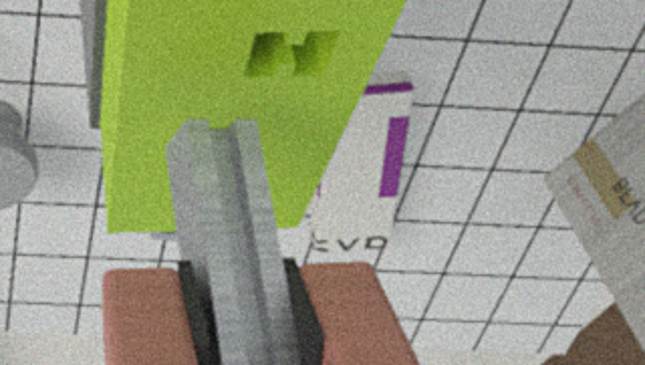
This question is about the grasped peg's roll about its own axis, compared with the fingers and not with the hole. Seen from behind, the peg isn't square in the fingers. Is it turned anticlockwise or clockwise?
clockwise
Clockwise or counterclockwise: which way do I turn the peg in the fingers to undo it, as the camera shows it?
counterclockwise
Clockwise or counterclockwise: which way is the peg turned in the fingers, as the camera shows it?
clockwise
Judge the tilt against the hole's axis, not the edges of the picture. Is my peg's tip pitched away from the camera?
No.
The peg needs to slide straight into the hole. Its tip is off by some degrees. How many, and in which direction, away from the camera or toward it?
6 degrees, toward the camera.
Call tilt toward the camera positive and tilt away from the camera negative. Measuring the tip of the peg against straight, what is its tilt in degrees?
+6°
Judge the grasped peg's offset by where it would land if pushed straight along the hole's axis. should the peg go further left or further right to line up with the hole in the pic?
further right
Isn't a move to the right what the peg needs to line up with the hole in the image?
Yes
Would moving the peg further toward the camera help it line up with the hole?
Yes
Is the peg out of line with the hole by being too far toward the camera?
No
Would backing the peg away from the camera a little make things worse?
Yes
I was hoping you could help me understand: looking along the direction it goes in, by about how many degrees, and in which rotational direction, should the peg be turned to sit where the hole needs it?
11° counterclockwise
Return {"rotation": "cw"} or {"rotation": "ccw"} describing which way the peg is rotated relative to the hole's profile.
{"rotation": "cw"}
